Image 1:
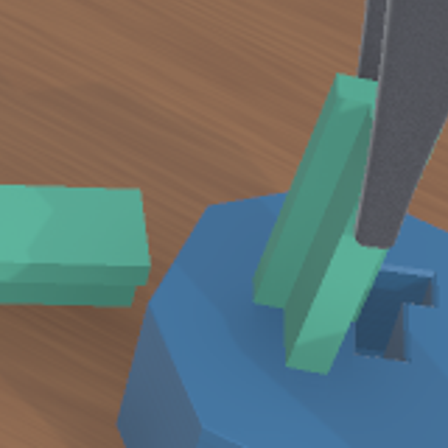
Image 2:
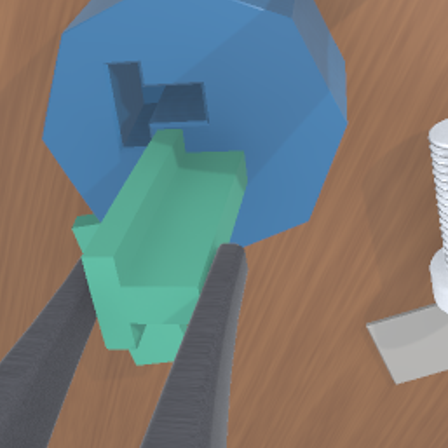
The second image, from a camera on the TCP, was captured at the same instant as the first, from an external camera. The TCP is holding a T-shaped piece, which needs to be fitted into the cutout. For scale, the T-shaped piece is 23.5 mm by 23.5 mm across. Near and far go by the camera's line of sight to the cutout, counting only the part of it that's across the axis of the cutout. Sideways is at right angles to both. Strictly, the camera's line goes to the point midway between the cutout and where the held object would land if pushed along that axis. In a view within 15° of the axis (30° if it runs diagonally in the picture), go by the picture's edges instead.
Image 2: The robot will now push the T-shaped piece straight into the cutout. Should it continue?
Not yet. Tilt the T-shaped piece's back end 4° to the right and 3° further from the camera, pivoting on its leading end. Move the T-shaped piece 18 mm to the left and 11 mm nearer to the camera. Then push it straight in.
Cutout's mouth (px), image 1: (380, 310)
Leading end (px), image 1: (304, 329)
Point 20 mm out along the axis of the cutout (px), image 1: (400, 251)
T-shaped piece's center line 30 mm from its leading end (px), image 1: (344, 236)
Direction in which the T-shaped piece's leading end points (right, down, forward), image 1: [-0.24, 0.77, 0.59]
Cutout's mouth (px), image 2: (158, 106)
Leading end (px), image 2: (204, 167)
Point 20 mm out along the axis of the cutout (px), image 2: (142, 141)
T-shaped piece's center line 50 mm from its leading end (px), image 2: (162, 267)
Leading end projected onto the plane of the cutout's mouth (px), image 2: (205, 161)
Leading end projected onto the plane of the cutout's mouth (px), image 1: (302, 338)

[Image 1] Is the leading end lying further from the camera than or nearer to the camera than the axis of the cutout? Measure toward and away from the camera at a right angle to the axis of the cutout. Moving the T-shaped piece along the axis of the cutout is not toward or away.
Nearer

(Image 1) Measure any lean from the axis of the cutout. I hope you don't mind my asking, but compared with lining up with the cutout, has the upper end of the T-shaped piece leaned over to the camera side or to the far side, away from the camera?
Far side
